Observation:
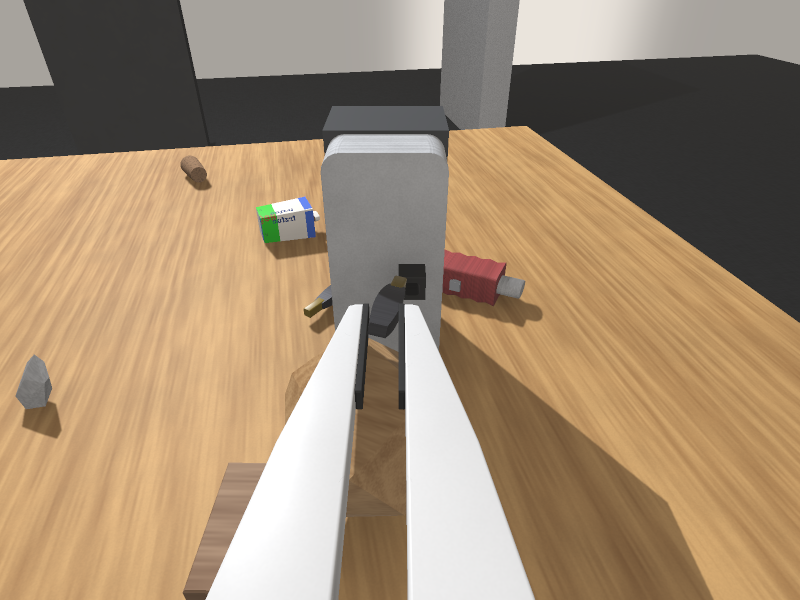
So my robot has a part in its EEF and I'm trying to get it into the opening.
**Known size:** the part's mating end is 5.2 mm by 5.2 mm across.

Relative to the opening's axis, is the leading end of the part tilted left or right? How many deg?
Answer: 8° right
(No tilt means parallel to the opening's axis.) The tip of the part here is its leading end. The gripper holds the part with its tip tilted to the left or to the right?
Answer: The tip is tilted to the right.
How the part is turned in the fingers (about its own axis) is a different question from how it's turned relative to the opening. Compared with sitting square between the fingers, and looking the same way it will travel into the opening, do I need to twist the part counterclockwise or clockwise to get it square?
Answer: counterclockwise
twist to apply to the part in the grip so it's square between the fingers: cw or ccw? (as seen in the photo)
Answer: ccw
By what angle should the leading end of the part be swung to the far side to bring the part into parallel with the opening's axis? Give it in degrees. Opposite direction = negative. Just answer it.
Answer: -15
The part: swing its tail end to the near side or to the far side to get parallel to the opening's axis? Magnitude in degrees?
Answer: 15° to the far side
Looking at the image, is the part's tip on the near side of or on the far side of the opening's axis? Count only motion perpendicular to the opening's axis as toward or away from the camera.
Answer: Near side
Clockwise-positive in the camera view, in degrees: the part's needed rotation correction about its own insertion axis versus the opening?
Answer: -10°
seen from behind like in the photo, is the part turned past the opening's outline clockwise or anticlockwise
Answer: clockwise
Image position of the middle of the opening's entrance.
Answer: [412, 289]
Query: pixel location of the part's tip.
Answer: [399, 282]
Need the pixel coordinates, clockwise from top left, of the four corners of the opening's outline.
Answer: [404, 283], [419, 283], [419, 295], [404, 295]
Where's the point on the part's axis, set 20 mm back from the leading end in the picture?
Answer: [391, 299]
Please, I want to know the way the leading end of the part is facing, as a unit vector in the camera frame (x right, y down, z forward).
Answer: [0.14, -0.34, 0.93]
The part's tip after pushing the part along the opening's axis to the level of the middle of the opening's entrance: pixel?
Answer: [399, 280]
